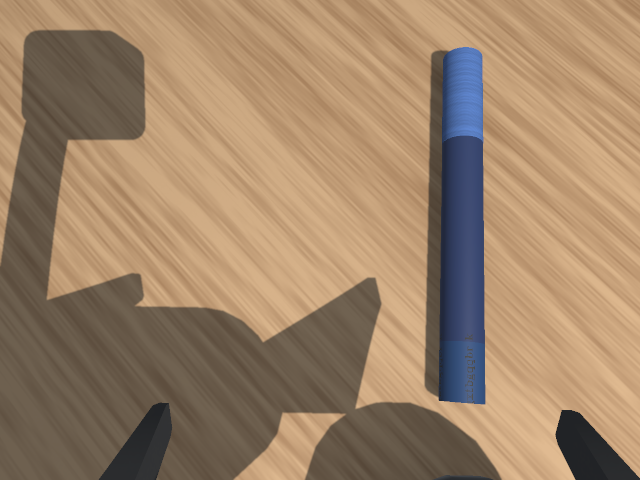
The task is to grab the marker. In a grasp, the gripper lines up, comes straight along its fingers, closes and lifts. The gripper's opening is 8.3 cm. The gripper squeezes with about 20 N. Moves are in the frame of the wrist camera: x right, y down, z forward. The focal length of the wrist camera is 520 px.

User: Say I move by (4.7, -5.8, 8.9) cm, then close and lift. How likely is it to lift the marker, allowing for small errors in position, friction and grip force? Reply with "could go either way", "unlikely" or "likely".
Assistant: could go either way
